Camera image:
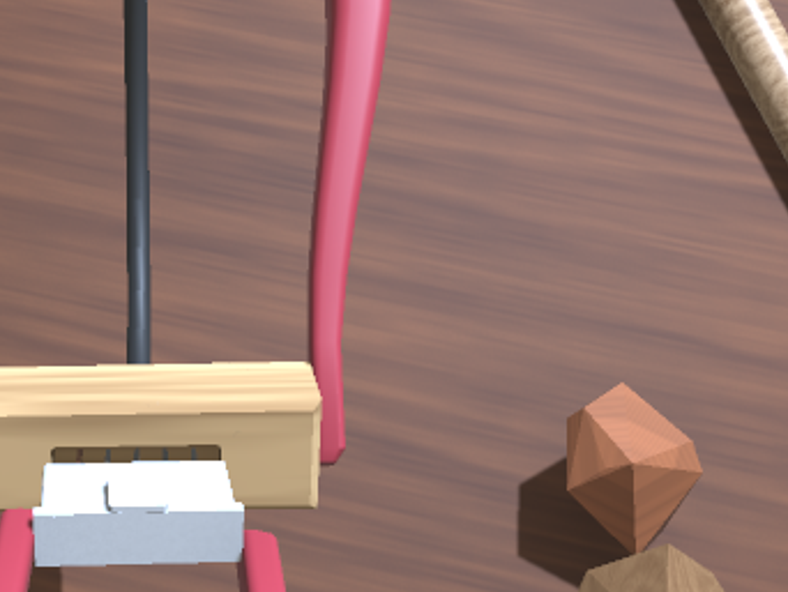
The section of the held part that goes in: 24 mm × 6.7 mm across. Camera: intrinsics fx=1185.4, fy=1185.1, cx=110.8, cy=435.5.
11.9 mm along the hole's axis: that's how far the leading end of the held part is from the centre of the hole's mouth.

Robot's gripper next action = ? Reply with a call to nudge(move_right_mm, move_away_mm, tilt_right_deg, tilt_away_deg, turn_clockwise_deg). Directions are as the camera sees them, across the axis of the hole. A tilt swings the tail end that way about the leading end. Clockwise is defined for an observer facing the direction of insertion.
nudge(0.2, 3.5, -3, 0, -1)

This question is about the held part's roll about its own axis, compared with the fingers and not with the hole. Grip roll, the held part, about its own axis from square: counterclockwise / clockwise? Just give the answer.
counterclockwise
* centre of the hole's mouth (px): [136, 468]
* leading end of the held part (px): [134, 483]
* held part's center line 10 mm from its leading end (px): [137, 520]
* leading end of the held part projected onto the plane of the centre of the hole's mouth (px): [135, 446]
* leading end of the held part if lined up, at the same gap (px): [134, 507]
